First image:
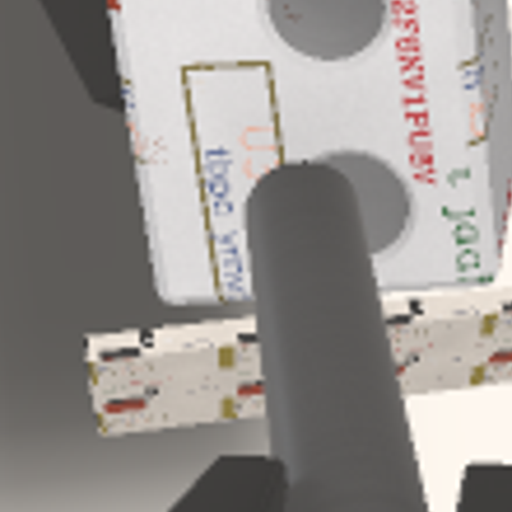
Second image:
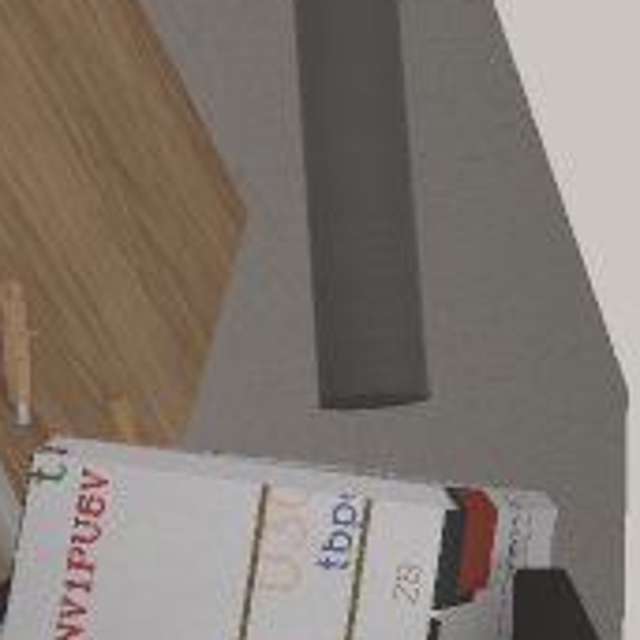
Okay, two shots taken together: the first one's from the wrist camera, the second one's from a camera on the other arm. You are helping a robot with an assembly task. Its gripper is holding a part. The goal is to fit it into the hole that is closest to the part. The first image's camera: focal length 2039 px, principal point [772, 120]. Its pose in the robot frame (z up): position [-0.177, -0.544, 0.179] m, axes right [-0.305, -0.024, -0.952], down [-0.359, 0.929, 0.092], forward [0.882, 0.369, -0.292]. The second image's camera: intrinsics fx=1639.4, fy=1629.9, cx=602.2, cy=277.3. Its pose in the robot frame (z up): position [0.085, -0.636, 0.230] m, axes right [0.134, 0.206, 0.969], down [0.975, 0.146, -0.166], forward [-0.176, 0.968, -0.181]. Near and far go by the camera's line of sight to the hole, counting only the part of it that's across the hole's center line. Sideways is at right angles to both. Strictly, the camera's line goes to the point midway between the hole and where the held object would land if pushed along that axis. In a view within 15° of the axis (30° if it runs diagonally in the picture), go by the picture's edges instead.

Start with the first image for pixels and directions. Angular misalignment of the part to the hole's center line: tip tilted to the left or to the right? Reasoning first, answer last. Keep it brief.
Tip at [302, 212]
50 mm back along its center line: [338, 425]
If it were straight, that would be at [217, 418]
The difference has a component of 115.9 px to the right
At about 9.98 px/mm, that's 115.9 / 9.98 = 11.6 mm
Its tail end leans asin(11.6 / 50) = 13° that way, so its tip points to the left
Answer: Left
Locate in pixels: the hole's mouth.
[351, 209]
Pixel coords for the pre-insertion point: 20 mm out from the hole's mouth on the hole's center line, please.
[326, 278]
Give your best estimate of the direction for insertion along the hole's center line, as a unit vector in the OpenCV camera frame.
[-0.04, -0.37, 0.93]
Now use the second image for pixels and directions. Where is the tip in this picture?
[374, 401]
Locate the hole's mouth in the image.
[340, 467]
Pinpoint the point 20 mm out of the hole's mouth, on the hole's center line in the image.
[363, 314]
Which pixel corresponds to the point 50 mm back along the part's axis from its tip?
[348, 31]
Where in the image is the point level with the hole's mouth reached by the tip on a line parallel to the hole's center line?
[364, 470]
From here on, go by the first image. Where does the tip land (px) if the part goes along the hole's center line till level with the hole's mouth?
[314, 184]
